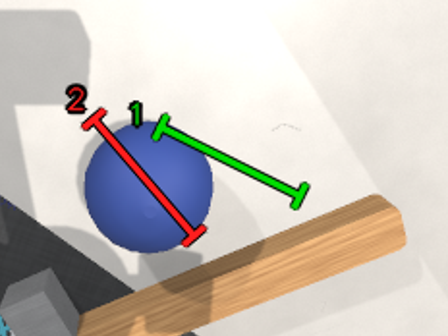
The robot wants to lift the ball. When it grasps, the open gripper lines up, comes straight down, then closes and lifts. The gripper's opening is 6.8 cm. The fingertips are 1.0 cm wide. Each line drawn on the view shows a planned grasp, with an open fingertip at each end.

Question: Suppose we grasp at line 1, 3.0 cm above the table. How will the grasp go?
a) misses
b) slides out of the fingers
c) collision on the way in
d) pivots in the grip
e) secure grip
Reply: c
